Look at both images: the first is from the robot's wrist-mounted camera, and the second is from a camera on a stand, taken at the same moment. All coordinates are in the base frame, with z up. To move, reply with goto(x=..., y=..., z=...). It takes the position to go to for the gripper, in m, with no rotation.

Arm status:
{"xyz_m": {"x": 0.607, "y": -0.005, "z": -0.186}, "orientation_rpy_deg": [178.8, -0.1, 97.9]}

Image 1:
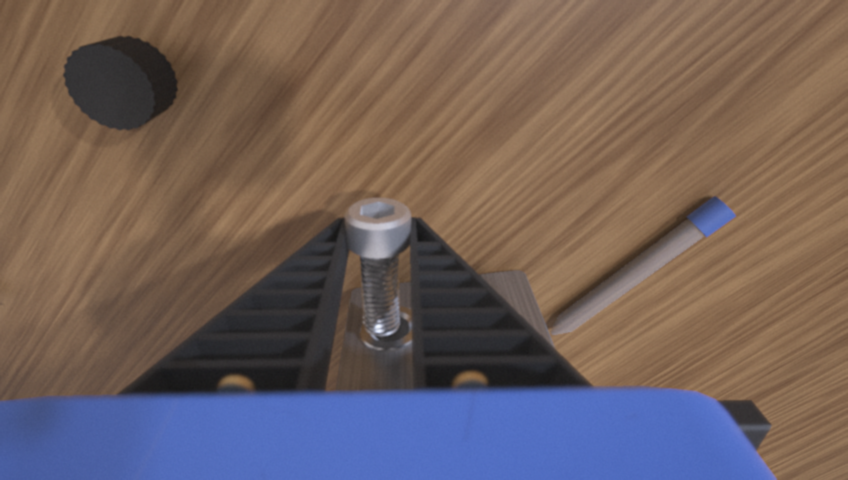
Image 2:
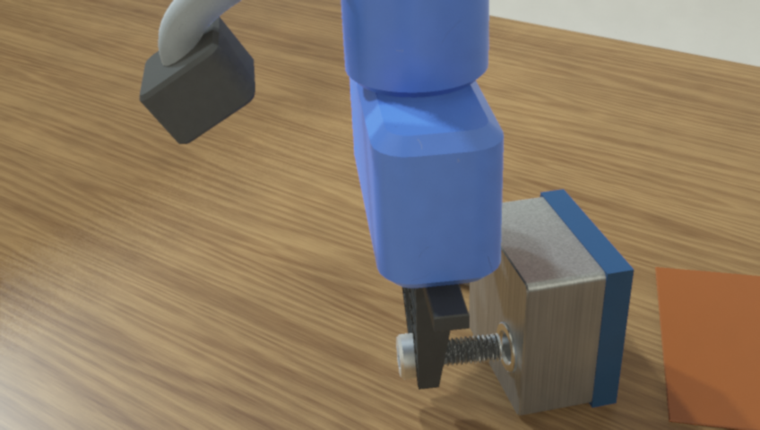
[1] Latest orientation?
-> [178.8, -0.1, 97.9]
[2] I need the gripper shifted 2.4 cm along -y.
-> goto(x=0.607, y=-0.029, z=-0.186)
